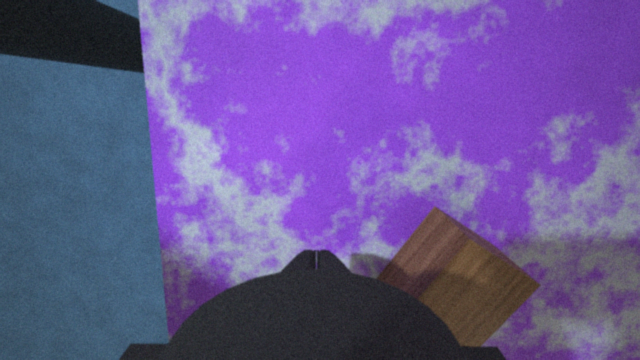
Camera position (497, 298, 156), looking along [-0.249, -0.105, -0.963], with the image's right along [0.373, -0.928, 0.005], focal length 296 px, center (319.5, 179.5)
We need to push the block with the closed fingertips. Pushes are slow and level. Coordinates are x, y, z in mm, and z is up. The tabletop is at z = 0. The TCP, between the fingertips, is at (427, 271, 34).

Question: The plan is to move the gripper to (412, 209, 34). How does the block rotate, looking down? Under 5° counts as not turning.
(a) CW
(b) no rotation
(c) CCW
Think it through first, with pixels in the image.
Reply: The push goes from (316, 263) to (420, 329).
In the image, it goes mostly right.
The center of mass is at (445, 283). Projected to the push's height, it's at (457, 301).
The push's line passes below the center of mass.
Pushing right, below the center of mass, turns it counterclockwise.
Answer: c

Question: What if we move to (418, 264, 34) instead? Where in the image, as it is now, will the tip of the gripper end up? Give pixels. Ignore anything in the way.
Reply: (322, 283)

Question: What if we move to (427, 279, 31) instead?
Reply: (301, 254)

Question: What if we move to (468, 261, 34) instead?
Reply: (372, 192)

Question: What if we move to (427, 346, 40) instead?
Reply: (149, 212)

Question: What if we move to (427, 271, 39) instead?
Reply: (316, 269)

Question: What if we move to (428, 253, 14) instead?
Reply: (348, 253)
